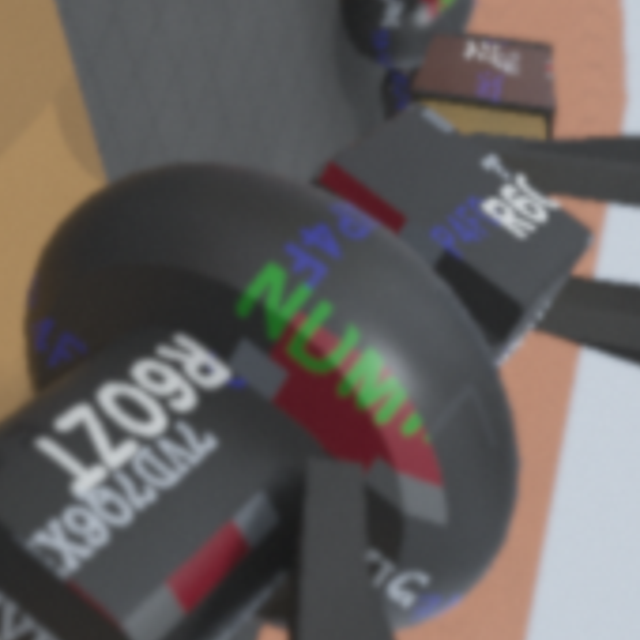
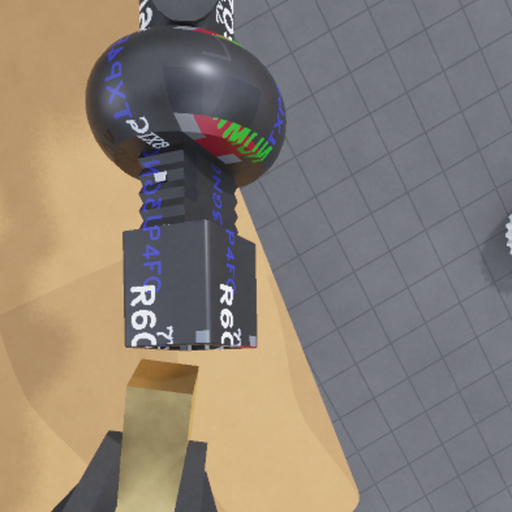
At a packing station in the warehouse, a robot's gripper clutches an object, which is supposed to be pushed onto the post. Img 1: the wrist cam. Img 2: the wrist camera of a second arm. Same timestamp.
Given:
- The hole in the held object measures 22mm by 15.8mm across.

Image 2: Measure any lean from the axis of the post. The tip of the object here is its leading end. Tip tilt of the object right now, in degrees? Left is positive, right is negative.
-7°

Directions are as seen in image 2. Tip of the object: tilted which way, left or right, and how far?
7° to the right

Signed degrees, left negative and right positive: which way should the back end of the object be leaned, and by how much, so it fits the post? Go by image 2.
+7°

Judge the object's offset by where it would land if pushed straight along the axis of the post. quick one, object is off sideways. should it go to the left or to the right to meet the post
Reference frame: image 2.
to the left

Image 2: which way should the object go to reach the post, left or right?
left

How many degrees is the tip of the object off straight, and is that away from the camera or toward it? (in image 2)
19°, toward the camera

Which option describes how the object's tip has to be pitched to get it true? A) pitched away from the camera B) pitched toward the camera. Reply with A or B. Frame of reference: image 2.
A

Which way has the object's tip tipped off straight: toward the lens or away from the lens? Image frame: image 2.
Toward the lens, by 19°.
